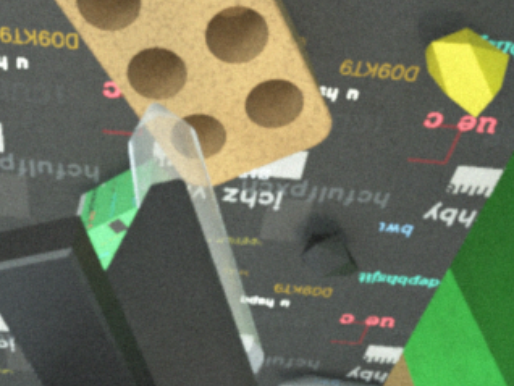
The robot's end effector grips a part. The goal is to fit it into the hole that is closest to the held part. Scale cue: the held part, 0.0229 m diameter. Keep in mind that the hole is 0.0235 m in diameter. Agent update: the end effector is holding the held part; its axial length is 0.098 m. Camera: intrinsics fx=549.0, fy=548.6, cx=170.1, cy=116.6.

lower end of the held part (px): [155, 109]
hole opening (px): [156, 74]
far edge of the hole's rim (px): [154, 99]
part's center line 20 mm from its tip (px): [163, 143]
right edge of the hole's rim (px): [187, 77]
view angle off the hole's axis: 29.8°
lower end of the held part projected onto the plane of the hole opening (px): [158, 82]
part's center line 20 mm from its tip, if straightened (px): [151, 142]

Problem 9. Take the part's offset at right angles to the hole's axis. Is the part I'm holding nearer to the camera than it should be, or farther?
It's farther than it should be.

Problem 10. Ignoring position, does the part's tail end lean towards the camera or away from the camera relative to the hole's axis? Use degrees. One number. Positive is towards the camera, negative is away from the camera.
-1.4

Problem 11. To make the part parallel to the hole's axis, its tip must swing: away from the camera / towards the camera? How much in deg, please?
1.4° away

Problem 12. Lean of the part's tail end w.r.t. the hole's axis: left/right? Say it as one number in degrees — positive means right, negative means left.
10.9

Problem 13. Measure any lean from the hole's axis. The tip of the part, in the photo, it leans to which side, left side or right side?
left
